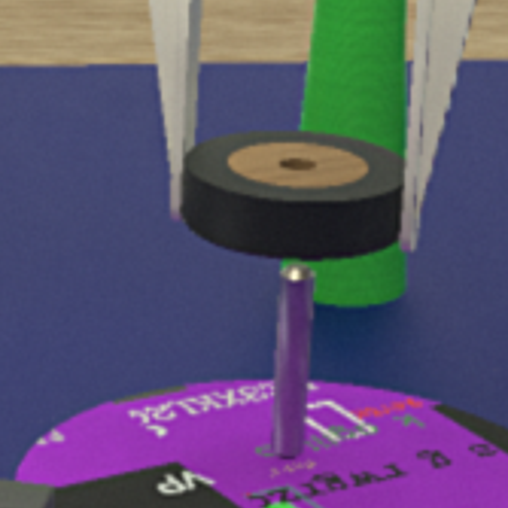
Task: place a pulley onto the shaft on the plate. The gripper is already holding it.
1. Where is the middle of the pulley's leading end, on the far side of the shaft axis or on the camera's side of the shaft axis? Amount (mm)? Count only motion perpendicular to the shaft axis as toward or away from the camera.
0 mm
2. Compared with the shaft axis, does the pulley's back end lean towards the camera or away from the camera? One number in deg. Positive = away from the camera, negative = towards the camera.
0
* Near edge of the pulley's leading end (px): [292, 261]
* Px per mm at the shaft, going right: 4.3
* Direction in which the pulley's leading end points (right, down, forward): [-0.05, 0.94, 0.33]
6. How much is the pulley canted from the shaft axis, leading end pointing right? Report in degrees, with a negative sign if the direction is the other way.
0
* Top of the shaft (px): [298, 266]
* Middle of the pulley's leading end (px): [294, 223]
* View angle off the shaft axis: 70 degrees
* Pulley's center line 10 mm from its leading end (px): [296, 182]
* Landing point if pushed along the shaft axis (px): [292, 265]
